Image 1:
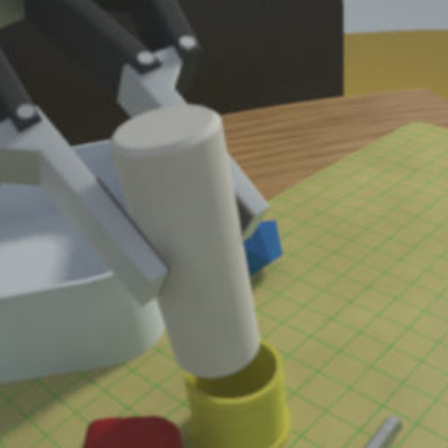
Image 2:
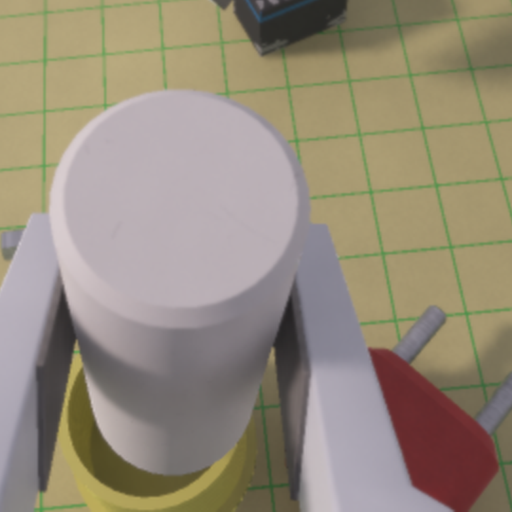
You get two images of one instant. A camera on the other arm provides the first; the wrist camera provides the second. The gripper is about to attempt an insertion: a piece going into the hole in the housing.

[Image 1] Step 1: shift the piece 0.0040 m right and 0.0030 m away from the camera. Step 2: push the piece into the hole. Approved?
Not yet. Swing the piece's tail end 4.1° right and 3.3° away from the camera, pivoting on its bottom. Then make that move, and guide it straight in.
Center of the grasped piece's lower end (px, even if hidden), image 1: (217, 348)
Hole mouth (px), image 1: (232, 366)
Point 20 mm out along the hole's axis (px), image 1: (226, 318)
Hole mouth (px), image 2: (149, 408)
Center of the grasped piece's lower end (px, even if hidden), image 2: (173, 390)
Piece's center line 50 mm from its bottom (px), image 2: (177, 280)
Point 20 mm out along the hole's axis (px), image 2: (136, 376)
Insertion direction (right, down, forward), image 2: [0.05, 0.54, 0.84]
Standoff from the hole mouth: 0.0112 m
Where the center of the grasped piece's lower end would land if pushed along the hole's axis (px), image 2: (178, 407)
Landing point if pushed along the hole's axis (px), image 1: (221, 374)
